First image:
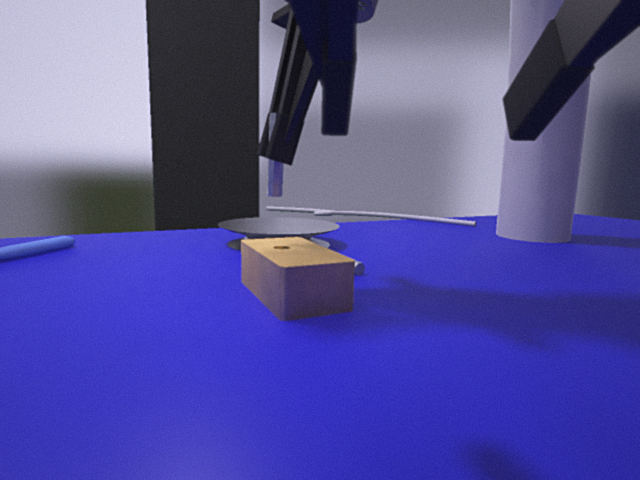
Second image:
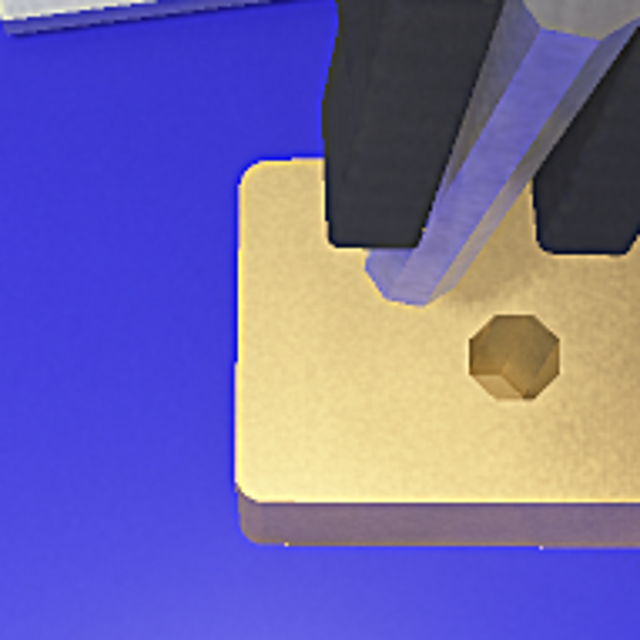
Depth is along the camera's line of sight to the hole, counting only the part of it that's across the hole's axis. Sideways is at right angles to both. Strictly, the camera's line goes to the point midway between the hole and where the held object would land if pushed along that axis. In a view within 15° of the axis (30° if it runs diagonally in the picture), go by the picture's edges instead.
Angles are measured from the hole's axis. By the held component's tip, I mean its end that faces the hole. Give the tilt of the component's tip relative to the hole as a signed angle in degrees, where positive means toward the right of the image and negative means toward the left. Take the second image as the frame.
-6°
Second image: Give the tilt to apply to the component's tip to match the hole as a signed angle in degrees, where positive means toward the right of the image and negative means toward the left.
+6°
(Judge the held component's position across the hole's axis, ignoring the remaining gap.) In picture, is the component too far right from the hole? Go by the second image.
No
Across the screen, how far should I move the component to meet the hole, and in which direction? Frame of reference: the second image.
12.2 mm to the right
